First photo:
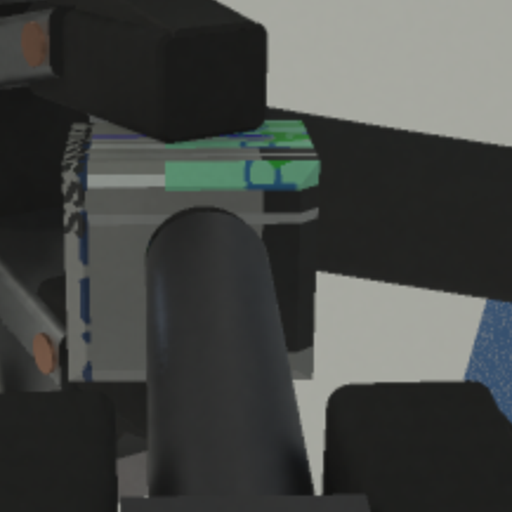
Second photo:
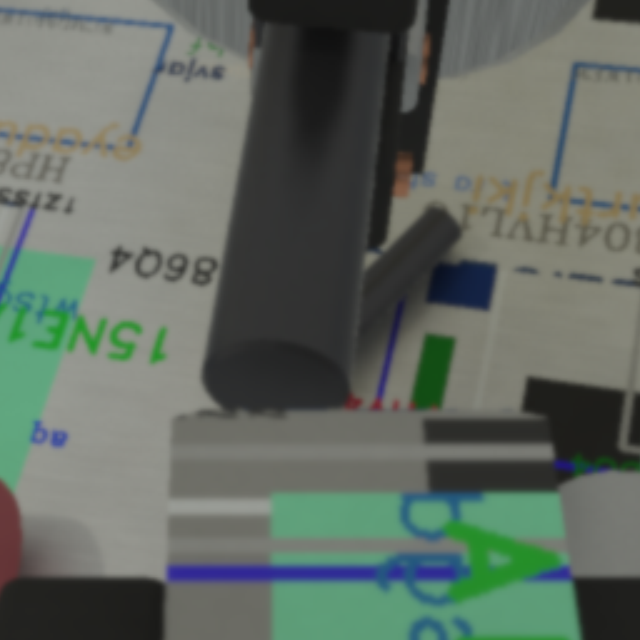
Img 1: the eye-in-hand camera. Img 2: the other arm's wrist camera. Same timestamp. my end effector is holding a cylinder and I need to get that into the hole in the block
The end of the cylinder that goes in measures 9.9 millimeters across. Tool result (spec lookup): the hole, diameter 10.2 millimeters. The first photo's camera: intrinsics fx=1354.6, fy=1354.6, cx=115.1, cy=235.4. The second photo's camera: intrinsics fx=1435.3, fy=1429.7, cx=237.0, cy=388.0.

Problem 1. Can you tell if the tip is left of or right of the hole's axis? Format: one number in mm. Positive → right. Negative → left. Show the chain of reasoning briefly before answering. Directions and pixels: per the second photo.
Tip at x=274, y=390, hole at x=317, y=500
Gap along the axis ≈ 8.3 mm
Pushed straight in, it lands at x=276, y=500
Its miss has a component of 41.2 px left
Scale that way ≈ 16.06 px/mm
Offset = 41.2 / 16.06 = 2.6 mm
=> -2.6

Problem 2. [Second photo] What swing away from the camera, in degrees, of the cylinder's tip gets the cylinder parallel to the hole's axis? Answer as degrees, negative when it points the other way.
1

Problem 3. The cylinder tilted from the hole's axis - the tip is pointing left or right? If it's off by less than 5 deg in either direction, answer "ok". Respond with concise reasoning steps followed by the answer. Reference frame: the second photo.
Tip at x=274, y=390
30 mm back along its center line: x=320, y=75
If it were straight, that would be at x=268, y=69
The difference has a component of 51.6 px right
At about 12.95 px/mm, that's 51.6 / 12.95 = 4.0 mm
Its back end leans asin(4.0 / 30) = 8° that way, so its tip points left
=> left
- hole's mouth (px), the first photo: x=203, y=262
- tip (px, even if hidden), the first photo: x=207, y=265
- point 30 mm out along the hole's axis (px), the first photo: x=217, y=409
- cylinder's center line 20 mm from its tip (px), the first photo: x=220, y=398
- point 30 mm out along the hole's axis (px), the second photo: x=304, y=148
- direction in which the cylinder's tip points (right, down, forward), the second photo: [-0.13, 0.81, -0.57]
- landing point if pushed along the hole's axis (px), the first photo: x=203, y=234

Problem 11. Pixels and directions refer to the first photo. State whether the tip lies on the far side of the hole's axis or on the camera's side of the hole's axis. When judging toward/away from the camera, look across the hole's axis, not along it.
camera's side

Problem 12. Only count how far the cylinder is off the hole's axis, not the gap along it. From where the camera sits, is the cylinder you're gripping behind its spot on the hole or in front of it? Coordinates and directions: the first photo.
In front

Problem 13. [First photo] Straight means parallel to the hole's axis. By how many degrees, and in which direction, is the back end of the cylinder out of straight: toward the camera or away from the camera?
8°, away from the camera

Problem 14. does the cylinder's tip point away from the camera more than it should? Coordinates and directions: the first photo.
no
